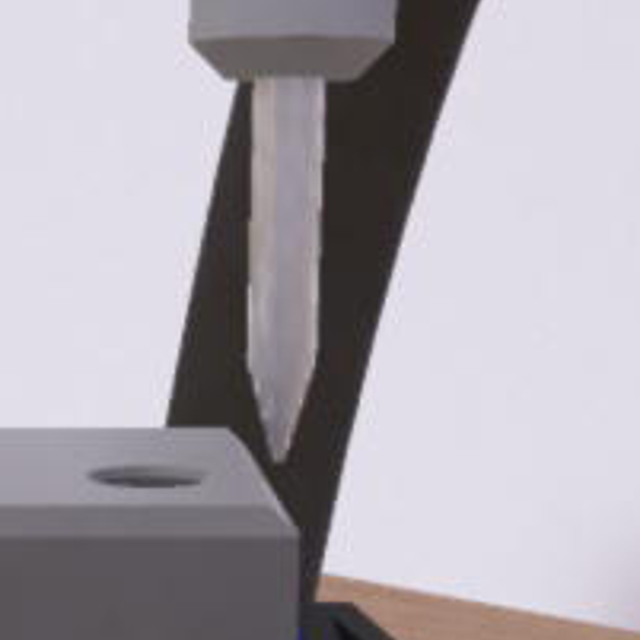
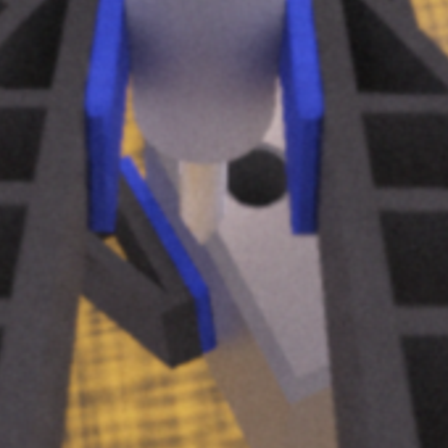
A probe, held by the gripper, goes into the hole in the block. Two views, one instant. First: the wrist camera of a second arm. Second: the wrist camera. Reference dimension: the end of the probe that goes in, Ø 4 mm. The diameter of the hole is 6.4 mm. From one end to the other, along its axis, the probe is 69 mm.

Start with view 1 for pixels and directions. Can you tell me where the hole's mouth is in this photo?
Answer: [149, 476]

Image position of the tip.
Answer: [278, 461]

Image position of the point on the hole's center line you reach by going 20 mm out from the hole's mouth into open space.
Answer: [153, 119]

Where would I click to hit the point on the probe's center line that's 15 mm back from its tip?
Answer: [285, 207]

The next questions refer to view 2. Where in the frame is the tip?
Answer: [202, 241]

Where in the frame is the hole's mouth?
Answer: [257, 174]

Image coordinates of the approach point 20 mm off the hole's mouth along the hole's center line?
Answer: [265, 57]

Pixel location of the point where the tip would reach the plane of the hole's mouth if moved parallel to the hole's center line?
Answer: [202, 242]

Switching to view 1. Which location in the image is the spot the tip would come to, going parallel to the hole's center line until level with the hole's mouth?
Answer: [278, 464]

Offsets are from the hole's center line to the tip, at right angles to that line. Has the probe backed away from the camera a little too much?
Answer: Yes

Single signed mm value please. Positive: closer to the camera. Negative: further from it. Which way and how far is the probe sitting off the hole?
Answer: -4.9

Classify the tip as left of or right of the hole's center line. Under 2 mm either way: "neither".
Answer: right

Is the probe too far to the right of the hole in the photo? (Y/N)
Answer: Y

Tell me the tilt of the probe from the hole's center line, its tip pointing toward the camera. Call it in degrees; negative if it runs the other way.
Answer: 0.0
